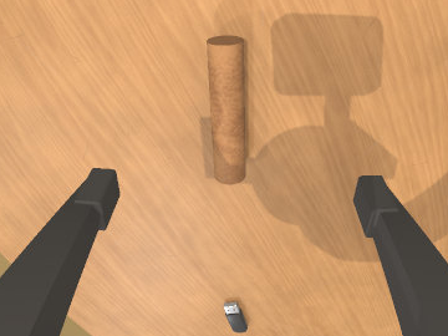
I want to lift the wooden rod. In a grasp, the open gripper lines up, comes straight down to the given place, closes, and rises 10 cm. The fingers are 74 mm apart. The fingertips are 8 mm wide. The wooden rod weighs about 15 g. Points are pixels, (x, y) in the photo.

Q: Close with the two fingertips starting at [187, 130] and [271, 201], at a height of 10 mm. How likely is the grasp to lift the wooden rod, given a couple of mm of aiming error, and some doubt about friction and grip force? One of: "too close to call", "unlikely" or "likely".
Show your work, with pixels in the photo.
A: Way in: clear.
The fingers overlap it by 9 mm from their tips.
They meet a corner or a slope.
That's too steep for friction to hold.
Answer: unlikely
